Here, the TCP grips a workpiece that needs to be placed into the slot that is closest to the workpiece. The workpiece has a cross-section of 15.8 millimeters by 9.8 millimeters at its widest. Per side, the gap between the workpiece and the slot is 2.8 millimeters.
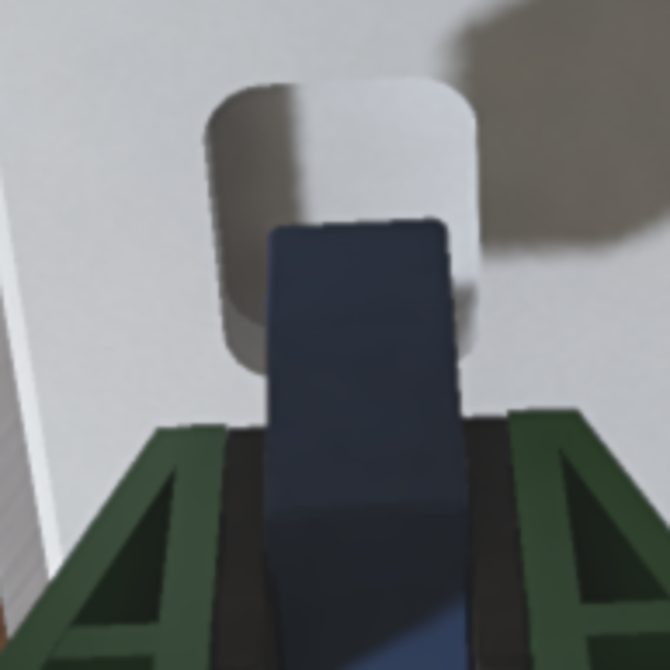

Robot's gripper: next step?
It's lined up and straight, so push it straight in.
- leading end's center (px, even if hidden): [363, 330]
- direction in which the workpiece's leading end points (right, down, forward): [-0.01, -0.63, 0.78]
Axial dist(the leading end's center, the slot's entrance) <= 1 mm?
no
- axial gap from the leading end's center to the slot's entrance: 9 mm
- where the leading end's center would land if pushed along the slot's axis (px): [361, 235]
